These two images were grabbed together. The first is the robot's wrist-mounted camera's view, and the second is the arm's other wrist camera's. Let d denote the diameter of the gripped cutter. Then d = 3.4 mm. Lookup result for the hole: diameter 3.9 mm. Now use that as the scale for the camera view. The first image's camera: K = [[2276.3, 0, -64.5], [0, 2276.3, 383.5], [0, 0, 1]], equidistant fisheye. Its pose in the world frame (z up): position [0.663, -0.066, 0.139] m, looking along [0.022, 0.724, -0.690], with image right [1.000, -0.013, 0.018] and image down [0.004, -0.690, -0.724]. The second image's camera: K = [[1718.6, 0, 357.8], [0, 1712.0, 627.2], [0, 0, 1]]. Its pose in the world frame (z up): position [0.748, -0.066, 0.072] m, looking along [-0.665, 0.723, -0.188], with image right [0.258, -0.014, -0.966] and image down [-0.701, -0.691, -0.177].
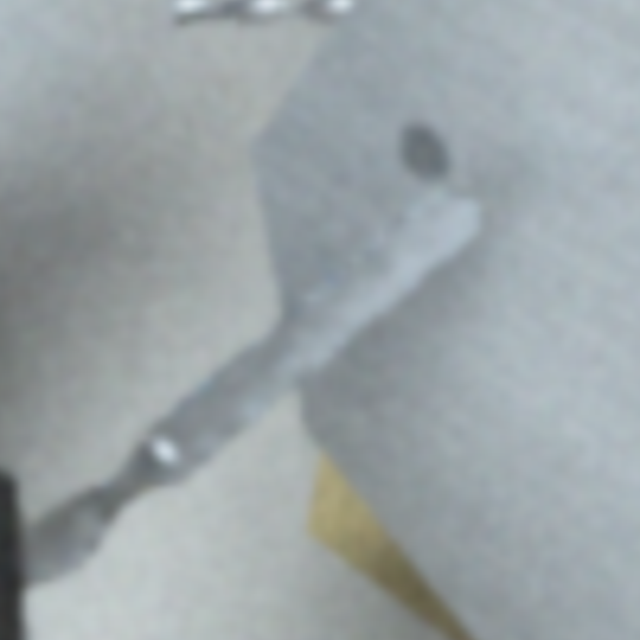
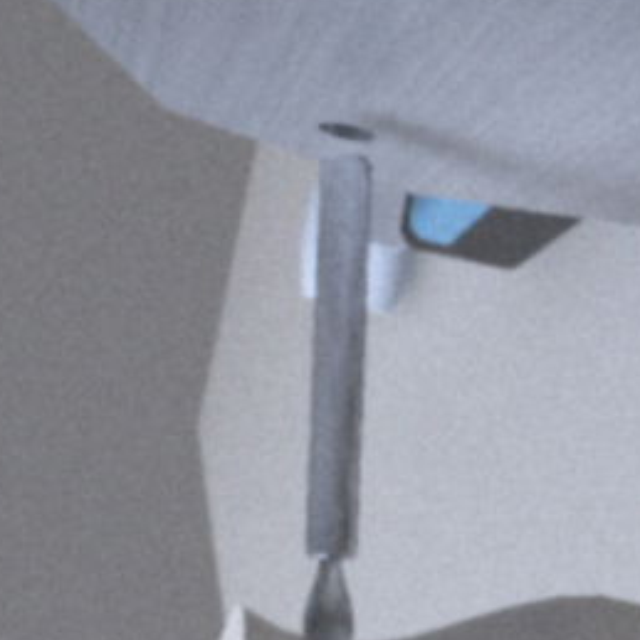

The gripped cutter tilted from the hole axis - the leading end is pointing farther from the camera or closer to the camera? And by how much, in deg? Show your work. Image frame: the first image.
Leading end at (459, 208)
30 mm back along its center line: (97, 510)
If it were straight, that would be at (92, 449)
The difference has a component of 34.2 px farther from the camera
At about 10.21 px/mm, that's 34.2 / 10.21 = 3.3 mm
Its rear end leans asin(3.3 / 30) = 6° that way, so its leading end points closer to the camera
=> 6° closer
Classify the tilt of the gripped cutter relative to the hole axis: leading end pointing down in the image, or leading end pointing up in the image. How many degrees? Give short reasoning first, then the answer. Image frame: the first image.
Leading end at (459, 208)
30 mm back along its center line: (97, 510)
If it were straight, that would be at (92, 449)
The difference has a component of 56.7 px down in the image
At about 19.53 px/mm, that's 56.7 / 19.53 = 2.9 mm
Its rear end leans asin(2.9 / 30) = 6° that way, so its leading end points up in the image
=> 6° up
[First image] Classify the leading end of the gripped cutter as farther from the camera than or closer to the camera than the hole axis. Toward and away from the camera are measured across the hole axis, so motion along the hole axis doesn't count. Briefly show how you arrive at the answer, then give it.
The first image: leading end at (459, 208), hole at (424, 153)
The second image: leading end at (346, 159), hole at (347, 132)
Let g be the gap along the axis, d the offset away from the first image's camera, and s the offset downward in the first image
s ≈ 3.8 mm
In the first image it looks 0.0 mm out along the axis: 0.73 g + 0.68 d - 0.01 s = 0.0
In the second image it looks 0.3 mm across the axis (right is positive): 0.74 d + 0.67 s = 0.3
Solving: g = 2.9 mm, d = -3.0 mm
=> closer
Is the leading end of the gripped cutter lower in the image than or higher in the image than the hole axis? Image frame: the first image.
lower
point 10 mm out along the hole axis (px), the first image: (316, 221)
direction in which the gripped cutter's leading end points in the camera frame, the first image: [0.73, -0.56, 0.39]
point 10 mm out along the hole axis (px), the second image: (319, 279)
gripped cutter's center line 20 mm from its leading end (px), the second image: (334, 471)
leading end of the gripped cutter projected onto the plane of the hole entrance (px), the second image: (354, 113)
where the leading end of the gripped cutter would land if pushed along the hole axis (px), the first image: (489, 188)
